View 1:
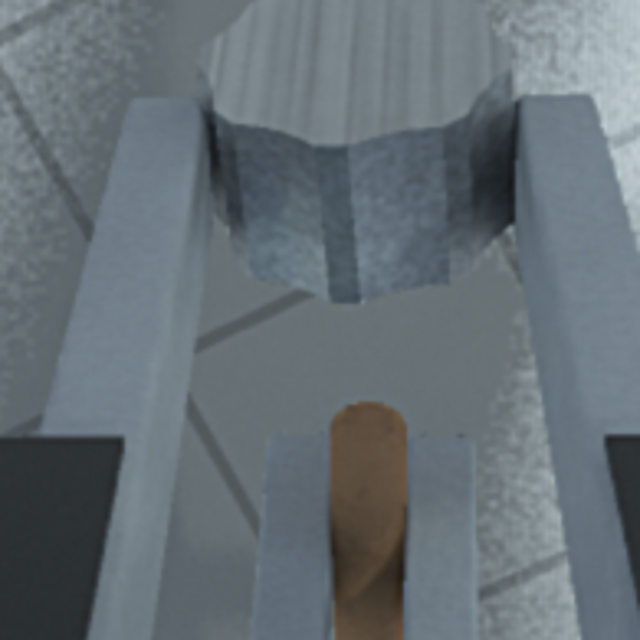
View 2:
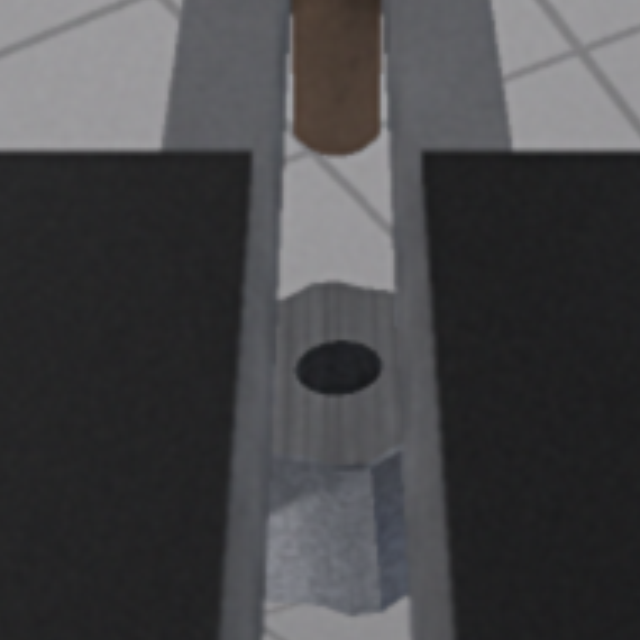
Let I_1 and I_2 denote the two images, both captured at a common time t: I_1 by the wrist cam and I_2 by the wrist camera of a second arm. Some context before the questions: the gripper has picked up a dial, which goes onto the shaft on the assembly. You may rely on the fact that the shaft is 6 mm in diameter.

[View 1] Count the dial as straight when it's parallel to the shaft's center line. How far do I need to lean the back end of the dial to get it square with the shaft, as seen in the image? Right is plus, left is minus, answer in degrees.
3°
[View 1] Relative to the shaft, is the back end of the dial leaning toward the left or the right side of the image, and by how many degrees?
Toward the left side, 3 degrees
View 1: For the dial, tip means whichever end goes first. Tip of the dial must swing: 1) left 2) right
1
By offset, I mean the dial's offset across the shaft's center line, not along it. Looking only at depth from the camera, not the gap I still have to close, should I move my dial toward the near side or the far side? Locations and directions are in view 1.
Toward the near side.
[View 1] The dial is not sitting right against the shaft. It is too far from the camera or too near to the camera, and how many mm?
Too far from the camera, by 3.1 mm.
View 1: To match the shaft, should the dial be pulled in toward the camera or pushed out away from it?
Pulled in
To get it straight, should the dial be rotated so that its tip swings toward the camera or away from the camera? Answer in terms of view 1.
Away from the camera
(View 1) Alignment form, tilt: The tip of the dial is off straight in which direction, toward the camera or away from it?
The tip is off straight by 7° toward the camera.
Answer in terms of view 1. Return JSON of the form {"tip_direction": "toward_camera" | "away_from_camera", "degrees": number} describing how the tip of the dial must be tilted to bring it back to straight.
{"tip_direction": "away_from_camera", "degrees": 7}
